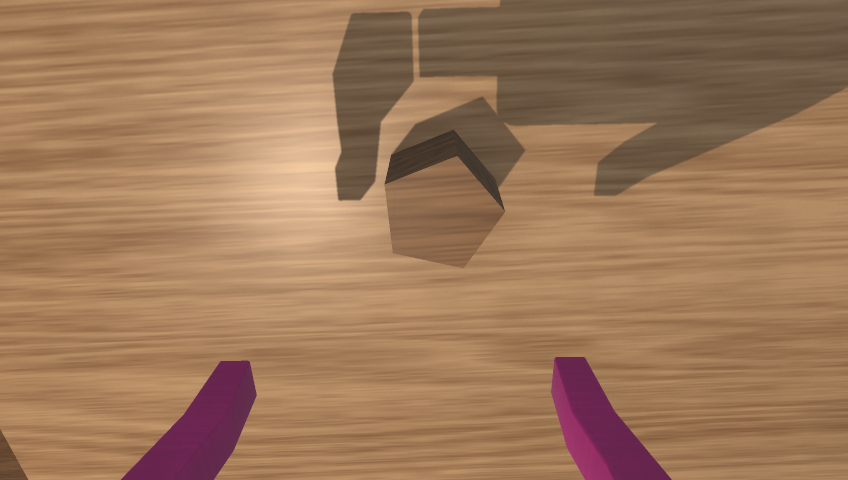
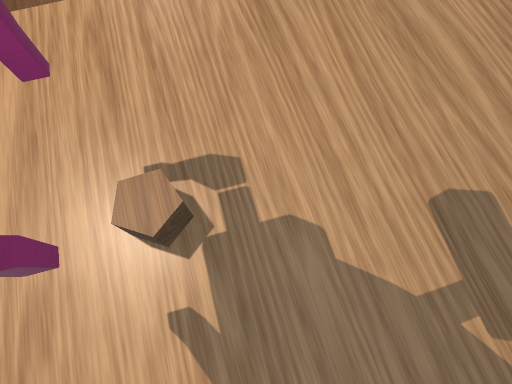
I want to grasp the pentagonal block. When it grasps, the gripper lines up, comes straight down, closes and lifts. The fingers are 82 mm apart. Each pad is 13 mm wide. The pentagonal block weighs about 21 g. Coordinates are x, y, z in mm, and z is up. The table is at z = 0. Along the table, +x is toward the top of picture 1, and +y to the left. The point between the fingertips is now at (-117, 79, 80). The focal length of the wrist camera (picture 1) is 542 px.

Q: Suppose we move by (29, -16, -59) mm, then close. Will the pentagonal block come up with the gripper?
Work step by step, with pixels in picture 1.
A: Open fingertips: (337, 200) and (574, 196)
Their height above the table: 21 mm
Way in: clear.
The fingers overlap it by 11 mm from their tips.
Width at the pads: 38 mm
Once gripped, the pads press on it head-on.
Weight: about 21 g
Center of mass: (439, 198), 2 mm horizontally from the middle of where it's gripped
The pads can hold that.
Answer: Yes.

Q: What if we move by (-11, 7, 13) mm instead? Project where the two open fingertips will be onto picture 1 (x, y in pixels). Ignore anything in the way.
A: (217, 442) and (530, 440)

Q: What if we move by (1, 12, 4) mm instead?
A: (202, 387) and (509, 384)

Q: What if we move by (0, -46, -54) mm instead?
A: (423, 280) and (651, 277)

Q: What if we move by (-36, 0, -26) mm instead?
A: (290, 410) and (526, 408)

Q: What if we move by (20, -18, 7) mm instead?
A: (308, 334) and (642, 329)

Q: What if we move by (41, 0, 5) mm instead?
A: (223, 256) and (575, 250)

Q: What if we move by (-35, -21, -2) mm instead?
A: (339, 462) and (608, 461)
